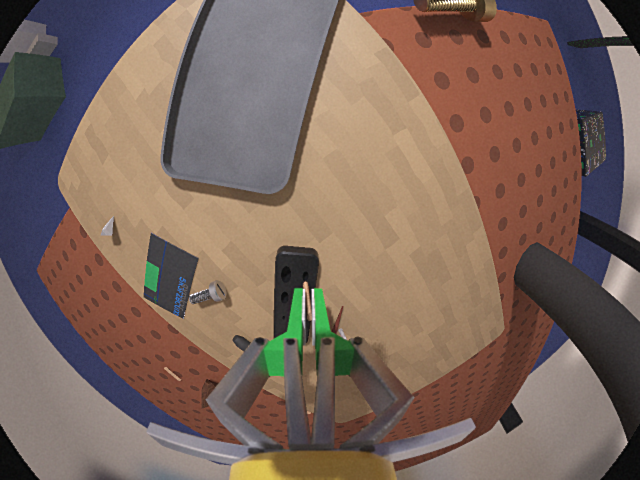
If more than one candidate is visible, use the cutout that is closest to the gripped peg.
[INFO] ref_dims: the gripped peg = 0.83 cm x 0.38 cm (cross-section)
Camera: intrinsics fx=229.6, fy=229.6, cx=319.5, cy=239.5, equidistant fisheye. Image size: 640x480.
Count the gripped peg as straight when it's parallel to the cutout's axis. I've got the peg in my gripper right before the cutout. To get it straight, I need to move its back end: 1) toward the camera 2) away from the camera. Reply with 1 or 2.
1

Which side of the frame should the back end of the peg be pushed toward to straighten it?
Left

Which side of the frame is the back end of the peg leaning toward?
Right
